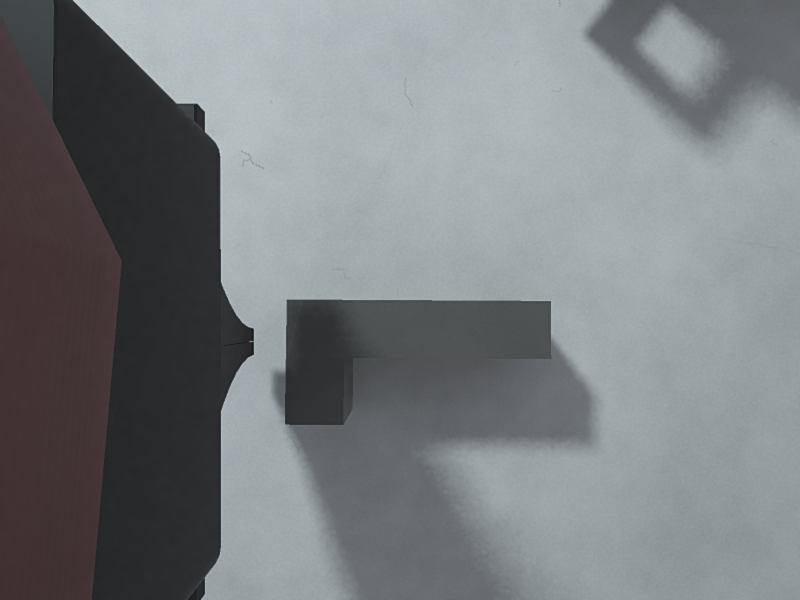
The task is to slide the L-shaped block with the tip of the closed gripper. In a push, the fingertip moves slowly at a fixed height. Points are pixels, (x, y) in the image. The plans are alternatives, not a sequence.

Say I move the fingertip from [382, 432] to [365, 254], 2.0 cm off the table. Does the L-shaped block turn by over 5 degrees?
Yes

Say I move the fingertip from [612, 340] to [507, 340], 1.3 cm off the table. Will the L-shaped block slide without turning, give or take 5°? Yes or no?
Yes

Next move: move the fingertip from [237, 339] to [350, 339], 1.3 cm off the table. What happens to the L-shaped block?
It slides along with almost no turn.

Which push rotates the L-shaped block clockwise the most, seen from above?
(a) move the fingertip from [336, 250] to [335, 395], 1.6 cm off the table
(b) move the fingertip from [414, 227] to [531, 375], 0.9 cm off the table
(b)

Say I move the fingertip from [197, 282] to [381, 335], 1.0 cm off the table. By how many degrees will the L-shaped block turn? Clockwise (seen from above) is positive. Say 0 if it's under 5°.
0

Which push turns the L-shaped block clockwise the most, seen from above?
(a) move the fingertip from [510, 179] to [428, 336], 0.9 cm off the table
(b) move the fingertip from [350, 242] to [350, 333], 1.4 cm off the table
(a)

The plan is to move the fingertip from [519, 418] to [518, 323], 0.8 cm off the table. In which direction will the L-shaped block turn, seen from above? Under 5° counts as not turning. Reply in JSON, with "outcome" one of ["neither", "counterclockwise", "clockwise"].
{"outcome": "counterclockwise"}

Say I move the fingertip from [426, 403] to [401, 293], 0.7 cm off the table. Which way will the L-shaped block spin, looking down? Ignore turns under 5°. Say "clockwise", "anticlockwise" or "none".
anticlockwise

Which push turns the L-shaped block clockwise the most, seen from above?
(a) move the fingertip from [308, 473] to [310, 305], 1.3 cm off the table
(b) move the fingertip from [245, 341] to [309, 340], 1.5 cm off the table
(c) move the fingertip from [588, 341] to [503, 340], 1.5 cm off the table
(a)
